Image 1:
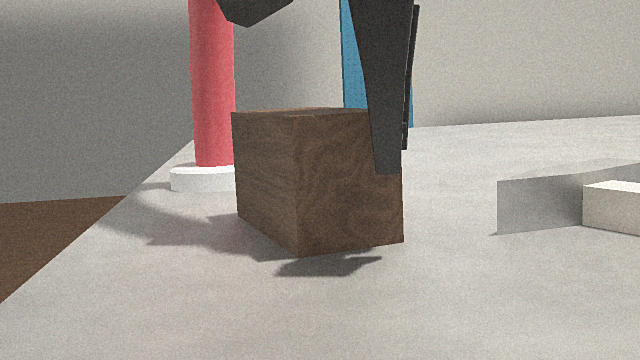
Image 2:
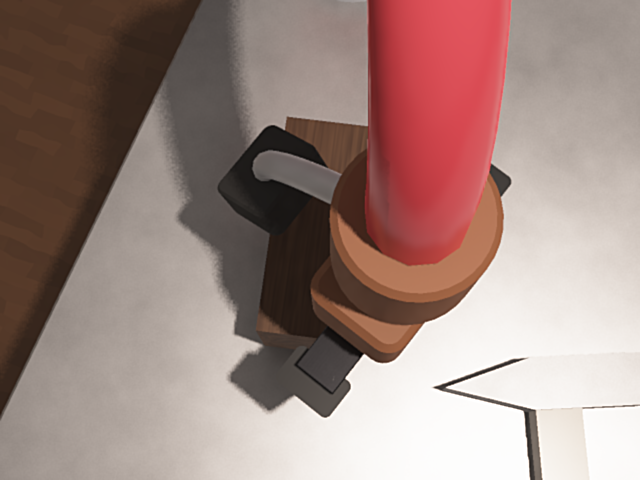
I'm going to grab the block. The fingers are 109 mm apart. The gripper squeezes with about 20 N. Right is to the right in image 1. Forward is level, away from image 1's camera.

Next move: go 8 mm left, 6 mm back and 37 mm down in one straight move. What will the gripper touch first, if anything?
Nothing
